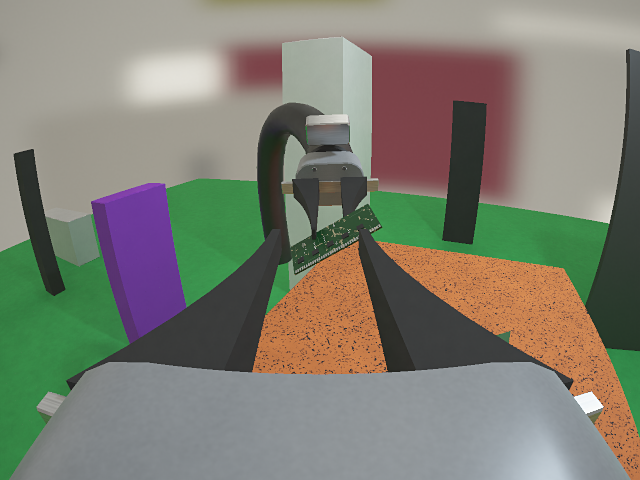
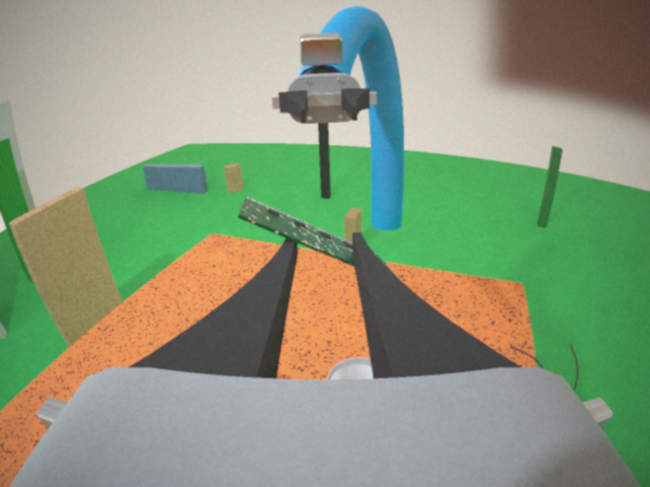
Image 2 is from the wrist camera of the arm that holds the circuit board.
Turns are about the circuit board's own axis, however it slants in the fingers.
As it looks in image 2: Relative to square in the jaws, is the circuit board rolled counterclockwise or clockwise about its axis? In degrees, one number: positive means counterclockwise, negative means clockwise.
-26.6

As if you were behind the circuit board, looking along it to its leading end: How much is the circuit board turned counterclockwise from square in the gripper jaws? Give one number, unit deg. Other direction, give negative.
-26.6

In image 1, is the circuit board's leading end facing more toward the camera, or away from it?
Toward

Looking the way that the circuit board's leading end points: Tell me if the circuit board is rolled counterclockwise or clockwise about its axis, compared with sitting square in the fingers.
Clockwise
